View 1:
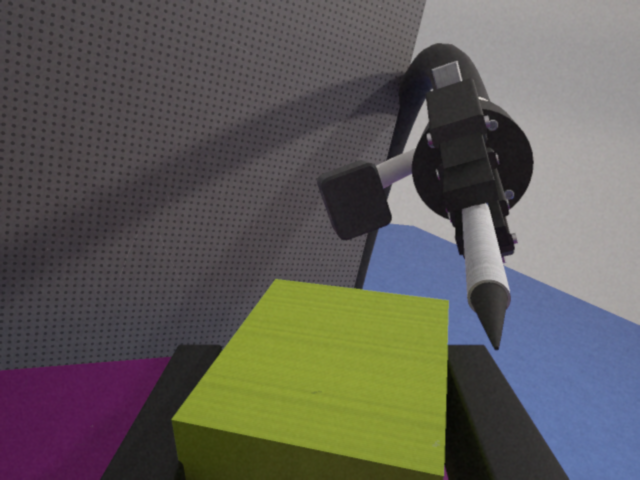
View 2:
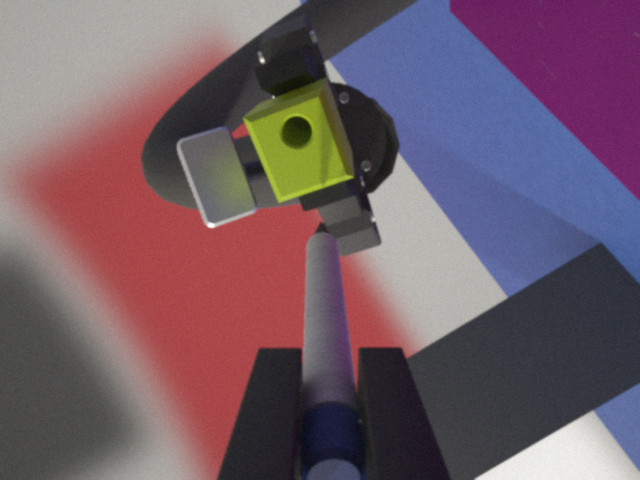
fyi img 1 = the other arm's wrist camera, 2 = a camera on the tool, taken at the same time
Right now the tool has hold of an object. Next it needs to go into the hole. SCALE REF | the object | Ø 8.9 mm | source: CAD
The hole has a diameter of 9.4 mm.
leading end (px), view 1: (496, 348)
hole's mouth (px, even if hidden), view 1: (330, 348)
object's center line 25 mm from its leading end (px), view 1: (487, 288)
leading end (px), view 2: (321, 222)
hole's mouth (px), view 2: (296, 131)
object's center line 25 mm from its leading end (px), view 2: (322, 254)
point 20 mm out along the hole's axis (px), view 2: (290, 145)
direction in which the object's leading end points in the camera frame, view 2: [-0.01, -0.38, 0.93]
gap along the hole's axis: 3.8 mm
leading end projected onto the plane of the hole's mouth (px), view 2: (321, 218)
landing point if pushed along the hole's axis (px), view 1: (498, 361)
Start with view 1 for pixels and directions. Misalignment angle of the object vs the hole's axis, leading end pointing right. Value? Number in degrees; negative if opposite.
0
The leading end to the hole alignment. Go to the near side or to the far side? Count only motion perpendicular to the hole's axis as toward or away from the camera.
far side
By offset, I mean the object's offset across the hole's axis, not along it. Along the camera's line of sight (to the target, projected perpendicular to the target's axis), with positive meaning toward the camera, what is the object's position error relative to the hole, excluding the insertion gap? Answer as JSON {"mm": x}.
{"mm": 4.0}
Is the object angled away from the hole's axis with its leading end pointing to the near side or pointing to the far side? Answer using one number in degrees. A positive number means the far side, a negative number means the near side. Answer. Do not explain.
-4
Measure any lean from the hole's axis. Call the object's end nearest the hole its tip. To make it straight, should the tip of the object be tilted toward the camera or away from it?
The tip should be tilted 4° away from the camera.
